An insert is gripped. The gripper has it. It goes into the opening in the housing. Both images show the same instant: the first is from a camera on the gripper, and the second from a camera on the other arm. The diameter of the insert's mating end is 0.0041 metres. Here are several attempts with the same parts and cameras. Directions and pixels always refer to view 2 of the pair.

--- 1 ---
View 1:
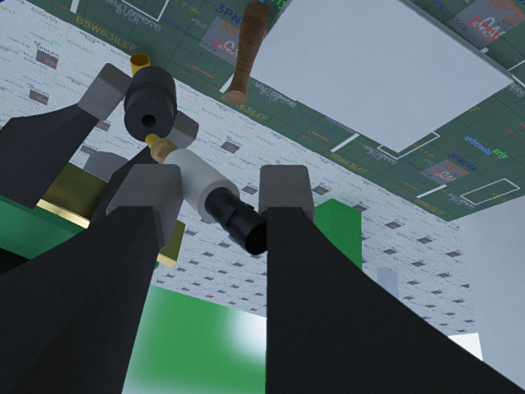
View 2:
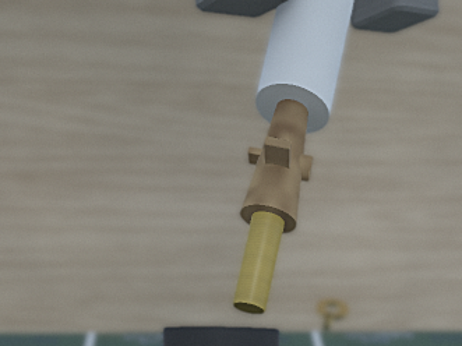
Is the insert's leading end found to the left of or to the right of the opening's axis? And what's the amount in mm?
3 mm right
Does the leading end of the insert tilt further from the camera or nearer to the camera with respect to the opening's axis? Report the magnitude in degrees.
14.3° nearer
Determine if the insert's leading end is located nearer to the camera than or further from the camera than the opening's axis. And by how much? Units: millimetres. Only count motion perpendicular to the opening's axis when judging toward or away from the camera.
4 mm nearer
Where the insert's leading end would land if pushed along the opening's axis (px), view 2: (248, 327)

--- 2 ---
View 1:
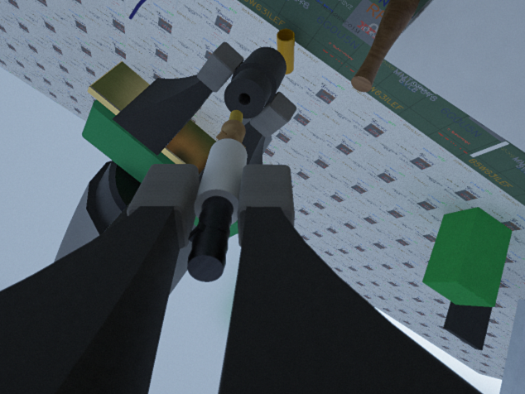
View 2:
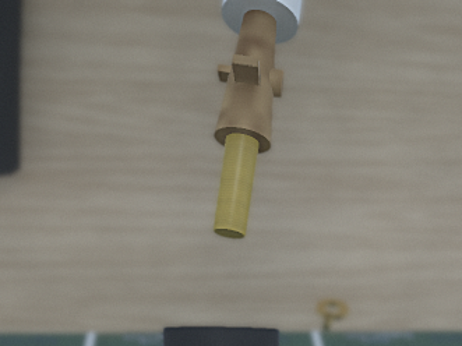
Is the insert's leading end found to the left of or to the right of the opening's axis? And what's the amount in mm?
1 mm right
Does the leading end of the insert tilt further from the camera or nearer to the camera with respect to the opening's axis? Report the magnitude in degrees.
5.9° nearer
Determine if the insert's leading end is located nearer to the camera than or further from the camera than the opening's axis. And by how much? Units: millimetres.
1 mm nearer
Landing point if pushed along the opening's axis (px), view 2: (229, 328)
